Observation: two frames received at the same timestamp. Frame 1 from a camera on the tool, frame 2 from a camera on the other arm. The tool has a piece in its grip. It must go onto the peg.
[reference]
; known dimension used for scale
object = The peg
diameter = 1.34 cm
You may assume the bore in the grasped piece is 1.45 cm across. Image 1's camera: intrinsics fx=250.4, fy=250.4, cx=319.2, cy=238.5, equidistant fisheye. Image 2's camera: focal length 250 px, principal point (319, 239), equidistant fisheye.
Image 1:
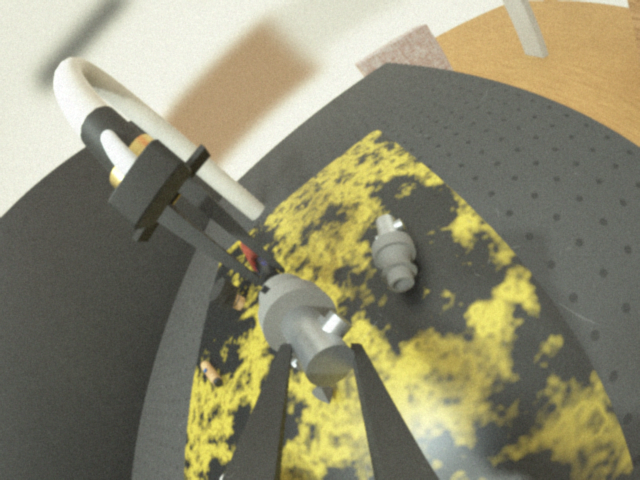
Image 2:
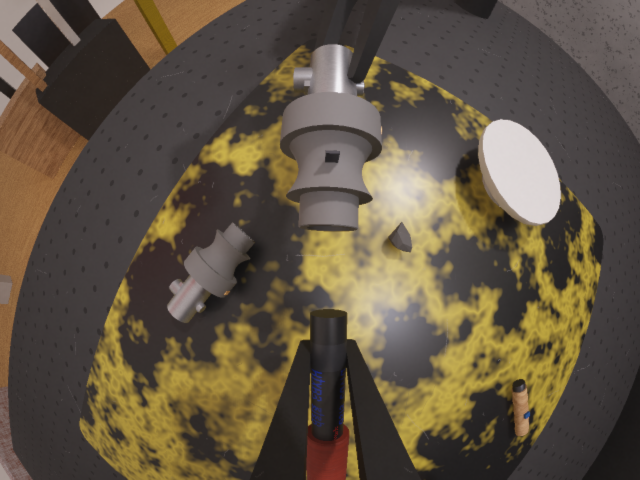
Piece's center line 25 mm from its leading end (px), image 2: (330, 159)
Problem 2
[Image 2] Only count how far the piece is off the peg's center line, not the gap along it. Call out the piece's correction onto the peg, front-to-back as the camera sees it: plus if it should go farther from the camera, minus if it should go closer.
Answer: +4.1 mm
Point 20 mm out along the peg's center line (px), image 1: (280, 289)
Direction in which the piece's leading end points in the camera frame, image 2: [-0.04, 1.00, -0.07]
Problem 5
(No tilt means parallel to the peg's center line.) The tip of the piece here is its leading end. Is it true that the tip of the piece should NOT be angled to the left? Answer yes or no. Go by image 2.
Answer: yes
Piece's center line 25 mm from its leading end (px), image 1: (291, 308)
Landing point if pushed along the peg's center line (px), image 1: (269, 277)
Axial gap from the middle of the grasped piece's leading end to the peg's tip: 29.9 mm
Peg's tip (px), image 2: (328, 313)
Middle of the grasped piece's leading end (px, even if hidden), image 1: (280, 291)
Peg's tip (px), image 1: (273, 280)
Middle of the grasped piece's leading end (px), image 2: (328, 228)
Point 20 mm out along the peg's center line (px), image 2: (328, 257)
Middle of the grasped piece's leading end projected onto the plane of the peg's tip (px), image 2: (328, 316)
